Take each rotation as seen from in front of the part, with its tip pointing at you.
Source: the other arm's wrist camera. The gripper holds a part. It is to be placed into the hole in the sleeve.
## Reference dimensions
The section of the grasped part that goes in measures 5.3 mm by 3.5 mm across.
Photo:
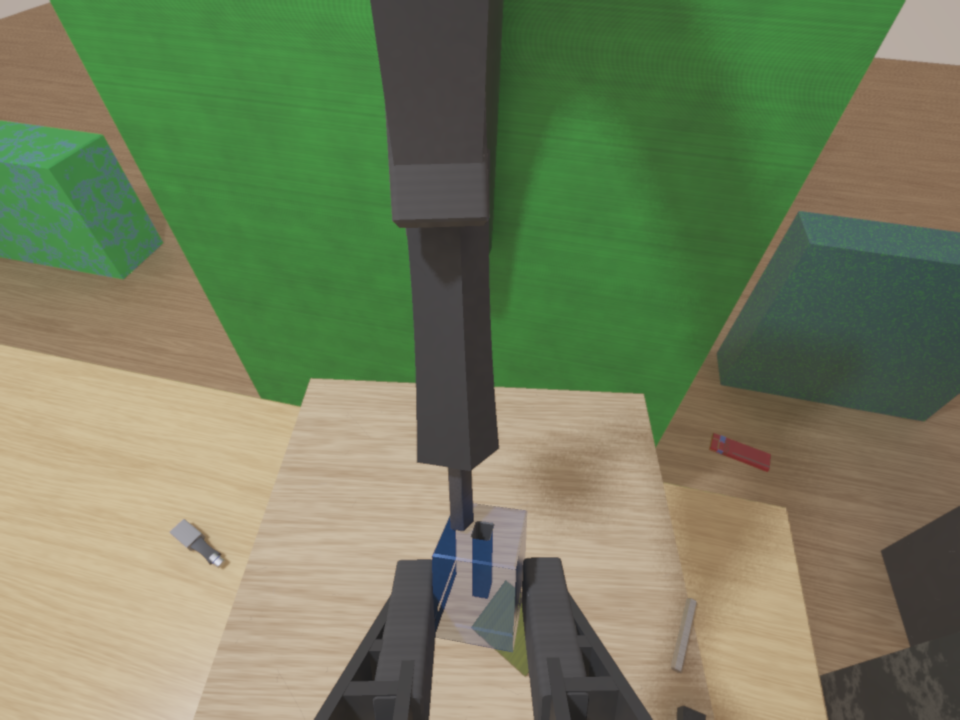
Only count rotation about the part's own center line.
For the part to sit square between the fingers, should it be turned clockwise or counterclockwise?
Clockwise
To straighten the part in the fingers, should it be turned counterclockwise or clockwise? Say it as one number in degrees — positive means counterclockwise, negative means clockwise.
-29.4
